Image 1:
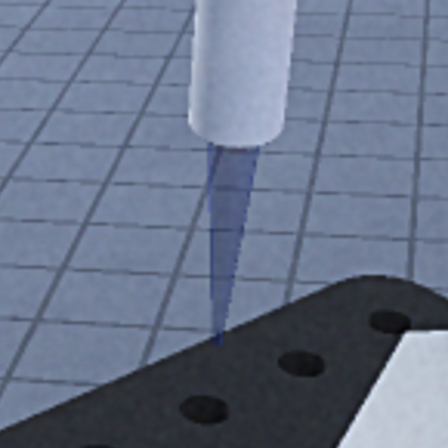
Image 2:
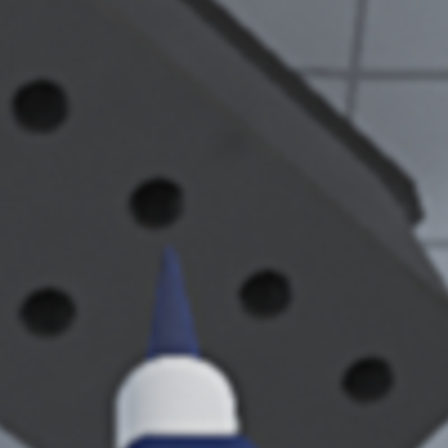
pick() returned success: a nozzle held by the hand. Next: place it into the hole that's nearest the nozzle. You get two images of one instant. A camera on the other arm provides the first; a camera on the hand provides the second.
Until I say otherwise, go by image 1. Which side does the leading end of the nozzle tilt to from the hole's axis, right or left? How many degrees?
0°
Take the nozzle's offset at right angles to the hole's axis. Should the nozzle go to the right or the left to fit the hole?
It should go to the left.
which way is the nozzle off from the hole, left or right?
right
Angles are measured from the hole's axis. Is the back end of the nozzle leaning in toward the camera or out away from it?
toward
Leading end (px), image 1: (216, 342)
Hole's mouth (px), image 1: (205, 409)
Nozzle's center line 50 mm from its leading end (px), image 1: (245, 5)
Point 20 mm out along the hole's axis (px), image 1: (216, 282)
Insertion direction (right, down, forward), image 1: [-0.05, 0.85, 0.52]
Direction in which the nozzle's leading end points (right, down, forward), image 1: [-0.03, 0.77, 0.64]
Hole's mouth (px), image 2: (156, 204)
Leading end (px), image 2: (169, 250)
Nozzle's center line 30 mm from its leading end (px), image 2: (174, 384)
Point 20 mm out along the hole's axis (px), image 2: (185, 280)
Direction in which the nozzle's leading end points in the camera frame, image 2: [-0.02, -0.41, 0.91]
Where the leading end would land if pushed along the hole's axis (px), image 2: (153, 209)
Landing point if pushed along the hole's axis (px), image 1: (210, 411)
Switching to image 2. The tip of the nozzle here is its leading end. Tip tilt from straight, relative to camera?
3° away from the camera.
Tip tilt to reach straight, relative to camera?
3° toward the camera.
